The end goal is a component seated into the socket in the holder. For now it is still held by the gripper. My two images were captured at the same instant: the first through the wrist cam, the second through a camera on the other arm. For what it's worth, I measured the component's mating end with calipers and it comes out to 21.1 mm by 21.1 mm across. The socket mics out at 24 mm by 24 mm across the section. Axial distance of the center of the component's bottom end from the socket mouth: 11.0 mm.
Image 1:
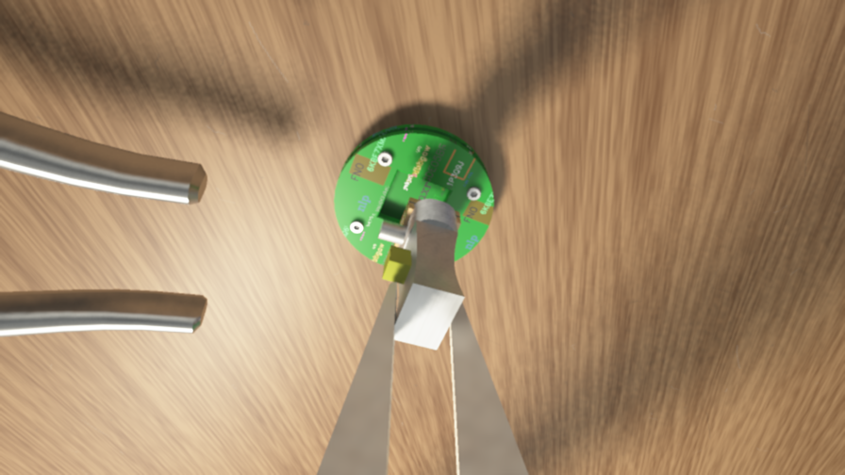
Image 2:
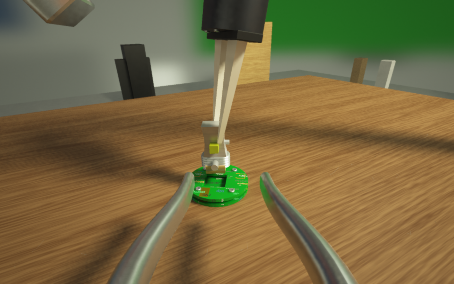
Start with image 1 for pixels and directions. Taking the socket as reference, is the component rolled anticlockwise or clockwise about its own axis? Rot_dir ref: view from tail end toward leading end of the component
Anticlockwise
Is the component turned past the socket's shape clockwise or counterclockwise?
counterclockwise
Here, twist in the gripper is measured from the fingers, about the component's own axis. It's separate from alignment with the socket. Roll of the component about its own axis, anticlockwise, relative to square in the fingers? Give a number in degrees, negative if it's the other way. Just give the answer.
-19
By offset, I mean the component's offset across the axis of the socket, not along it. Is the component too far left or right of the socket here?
right
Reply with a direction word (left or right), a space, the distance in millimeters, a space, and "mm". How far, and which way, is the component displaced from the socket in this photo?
right 5 mm
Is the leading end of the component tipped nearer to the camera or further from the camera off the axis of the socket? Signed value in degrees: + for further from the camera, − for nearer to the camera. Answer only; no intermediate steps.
+1
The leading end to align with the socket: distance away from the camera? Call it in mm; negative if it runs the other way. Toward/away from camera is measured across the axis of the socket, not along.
-3
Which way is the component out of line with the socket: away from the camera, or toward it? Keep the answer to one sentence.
It is out of line away from the camera.
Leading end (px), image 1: (426, 224)
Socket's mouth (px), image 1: (413, 204)
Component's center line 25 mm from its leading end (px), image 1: (426, 261)
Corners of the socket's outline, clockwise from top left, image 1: (397, 170), (451, 191), (428, 234), (377, 216)
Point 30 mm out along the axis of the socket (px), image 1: (412, 245)
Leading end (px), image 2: (216, 168)
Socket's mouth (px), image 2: (215, 179)
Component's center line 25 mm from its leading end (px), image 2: (215, 148)
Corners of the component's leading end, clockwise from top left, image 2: (208, 163), (225, 163), (224, 173), (206, 173)
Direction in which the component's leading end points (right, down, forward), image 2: [0.04, 0.90, 0.44]
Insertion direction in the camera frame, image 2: [0.03, 0.90, 0.43]
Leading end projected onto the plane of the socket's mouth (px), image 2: (216, 176)
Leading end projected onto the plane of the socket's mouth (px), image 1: (426, 210)
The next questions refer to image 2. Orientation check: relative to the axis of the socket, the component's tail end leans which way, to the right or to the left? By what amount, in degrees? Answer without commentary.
0°
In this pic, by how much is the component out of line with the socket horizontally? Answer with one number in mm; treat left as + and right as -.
-2 mm
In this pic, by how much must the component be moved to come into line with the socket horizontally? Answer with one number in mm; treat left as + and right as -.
+2 mm
